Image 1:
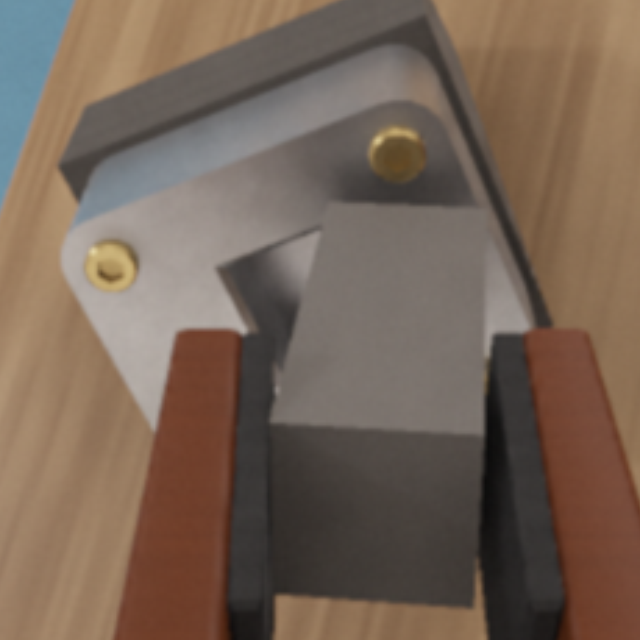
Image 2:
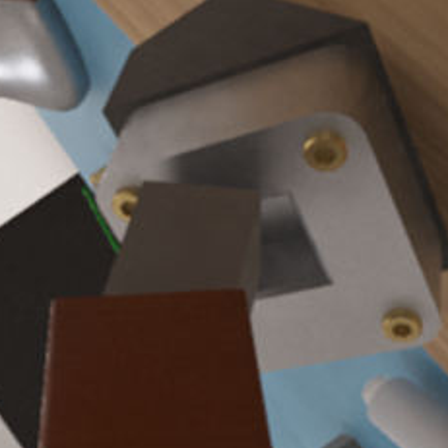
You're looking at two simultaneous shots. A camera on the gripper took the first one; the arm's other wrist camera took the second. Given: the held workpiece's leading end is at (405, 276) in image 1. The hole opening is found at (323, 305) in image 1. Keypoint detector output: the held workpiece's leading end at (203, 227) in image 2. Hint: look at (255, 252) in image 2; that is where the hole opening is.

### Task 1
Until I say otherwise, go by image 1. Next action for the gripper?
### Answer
Tilt the held workpiece's back end 6° right, pivoting on its tip. Turn it 23° counterclockwise, as seen from its back end. Shift the held workpiece 8.7 mm left and 6.2 mm to the far side. Then slide it straight in.
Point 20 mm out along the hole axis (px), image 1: (321, 405)
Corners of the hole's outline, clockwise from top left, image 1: (224, 270), (363, 216), (420, 339), (286, 388)
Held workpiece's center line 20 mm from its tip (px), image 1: (392, 373)
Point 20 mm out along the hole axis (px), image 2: (234, 348)
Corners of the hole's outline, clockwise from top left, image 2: (183, 224), (286, 197), (326, 281), (227, 302)
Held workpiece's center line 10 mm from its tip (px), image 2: (189, 279)
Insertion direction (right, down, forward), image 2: [0.24, -0.65, 0.72]
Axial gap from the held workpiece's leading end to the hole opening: 5.6 mm
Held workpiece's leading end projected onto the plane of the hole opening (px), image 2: (210, 203)
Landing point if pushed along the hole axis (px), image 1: (402, 251)
